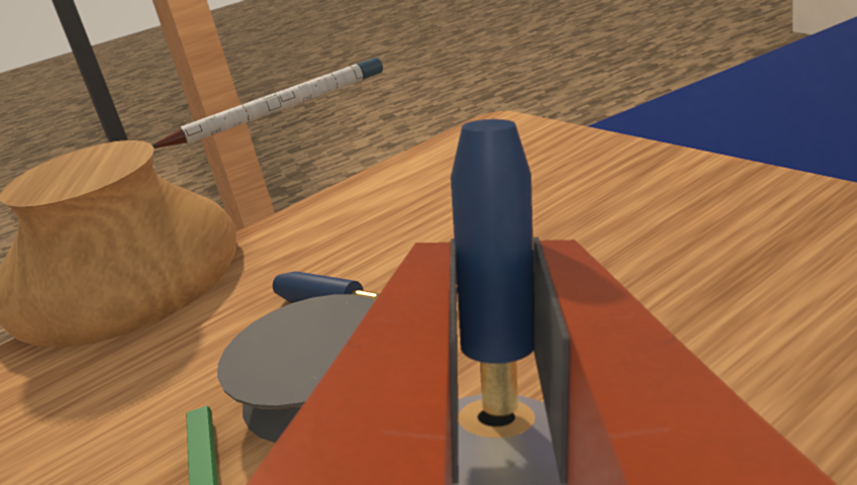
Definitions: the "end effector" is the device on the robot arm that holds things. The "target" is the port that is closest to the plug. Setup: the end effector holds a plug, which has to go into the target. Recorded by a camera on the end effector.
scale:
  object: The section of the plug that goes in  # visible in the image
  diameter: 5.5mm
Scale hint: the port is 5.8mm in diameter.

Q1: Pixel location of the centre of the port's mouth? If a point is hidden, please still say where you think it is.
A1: [496, 417]
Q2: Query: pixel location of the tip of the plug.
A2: [500, 410]
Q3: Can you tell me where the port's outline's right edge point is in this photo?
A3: [515, 417]
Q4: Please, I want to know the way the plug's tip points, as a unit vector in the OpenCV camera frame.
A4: [0.06, 0.93, 0.35]
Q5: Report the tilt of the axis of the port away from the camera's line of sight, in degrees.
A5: 59.4
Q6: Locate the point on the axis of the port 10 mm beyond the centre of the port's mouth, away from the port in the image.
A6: [495, 357]
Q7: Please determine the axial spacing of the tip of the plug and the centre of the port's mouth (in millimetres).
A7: 1.1
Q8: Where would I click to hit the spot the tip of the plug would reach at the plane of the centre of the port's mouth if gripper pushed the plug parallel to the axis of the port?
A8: [500, 416]
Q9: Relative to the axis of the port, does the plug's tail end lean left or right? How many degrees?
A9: 1.1 degrees left
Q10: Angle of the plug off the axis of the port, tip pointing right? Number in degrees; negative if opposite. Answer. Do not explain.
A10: 1.1
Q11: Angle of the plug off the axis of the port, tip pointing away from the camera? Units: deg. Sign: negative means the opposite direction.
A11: 1.8
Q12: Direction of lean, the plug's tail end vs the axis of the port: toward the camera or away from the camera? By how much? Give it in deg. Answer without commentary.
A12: 1.8 degrees toward
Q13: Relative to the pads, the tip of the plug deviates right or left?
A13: Right
